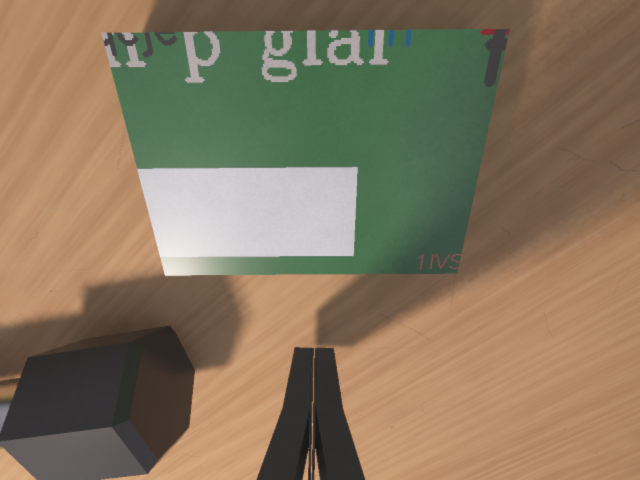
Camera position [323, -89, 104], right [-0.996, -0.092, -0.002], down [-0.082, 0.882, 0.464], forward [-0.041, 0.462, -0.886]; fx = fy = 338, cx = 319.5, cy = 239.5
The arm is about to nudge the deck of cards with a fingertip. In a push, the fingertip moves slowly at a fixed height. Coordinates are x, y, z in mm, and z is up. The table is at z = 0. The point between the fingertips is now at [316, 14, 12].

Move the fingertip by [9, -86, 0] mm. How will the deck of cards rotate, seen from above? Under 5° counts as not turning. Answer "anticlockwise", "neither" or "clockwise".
neither
